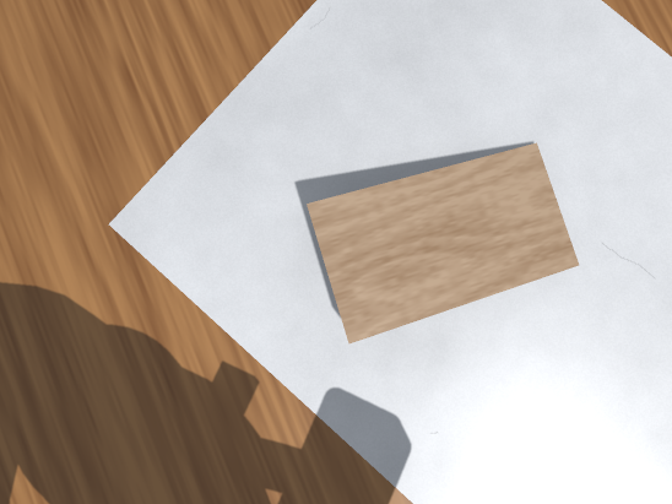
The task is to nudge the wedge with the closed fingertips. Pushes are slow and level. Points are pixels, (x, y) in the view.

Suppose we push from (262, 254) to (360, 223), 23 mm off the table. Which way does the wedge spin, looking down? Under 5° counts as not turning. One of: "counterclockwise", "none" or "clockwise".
clockwise

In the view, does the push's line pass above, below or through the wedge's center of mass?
Above it

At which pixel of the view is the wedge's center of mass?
(417, 247)
